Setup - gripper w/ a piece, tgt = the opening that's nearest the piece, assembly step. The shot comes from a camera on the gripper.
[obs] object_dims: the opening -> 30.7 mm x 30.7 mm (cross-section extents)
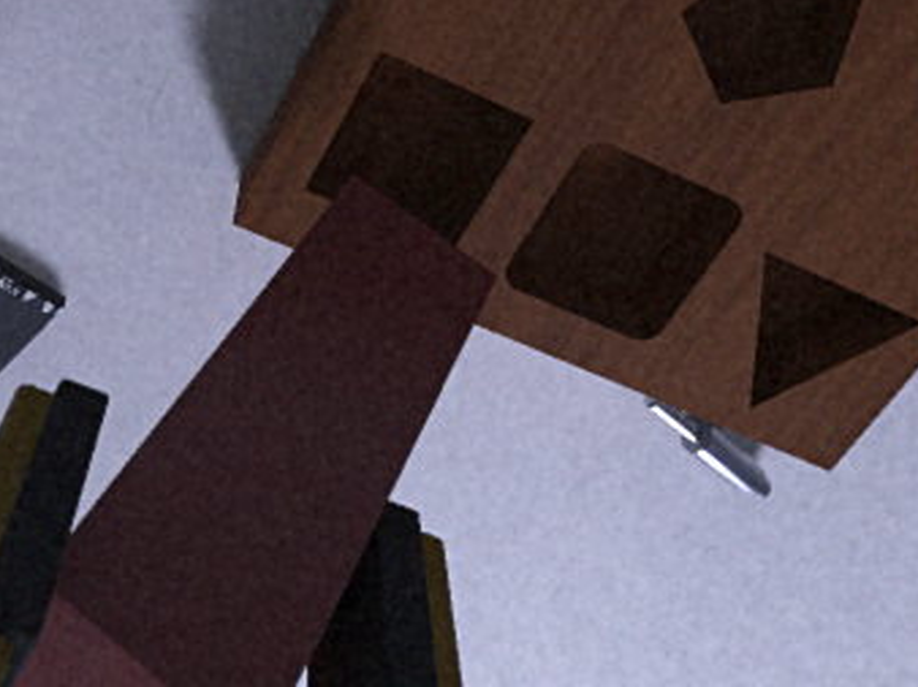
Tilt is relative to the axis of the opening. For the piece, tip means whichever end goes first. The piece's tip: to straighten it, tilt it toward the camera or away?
Away, by 3°.
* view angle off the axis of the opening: 29°
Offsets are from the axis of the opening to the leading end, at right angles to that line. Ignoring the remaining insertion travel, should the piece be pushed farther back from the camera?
No.
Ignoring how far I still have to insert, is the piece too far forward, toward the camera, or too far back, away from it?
It's too far back.
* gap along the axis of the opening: 18.5 mm
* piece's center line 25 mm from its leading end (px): [321, 380]
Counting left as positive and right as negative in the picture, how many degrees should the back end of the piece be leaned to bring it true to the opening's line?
-27°
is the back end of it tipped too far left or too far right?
left
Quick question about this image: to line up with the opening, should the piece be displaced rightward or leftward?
It should be displaced rightward.
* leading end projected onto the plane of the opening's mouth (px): [383, 213]
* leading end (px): [389, 273]
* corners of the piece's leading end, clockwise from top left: [353, 173], [498, 276], [422, 366], [294, 271]
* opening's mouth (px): [417, 155]
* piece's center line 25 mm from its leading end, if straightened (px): [400, 378]
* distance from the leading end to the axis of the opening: 13.5 mm
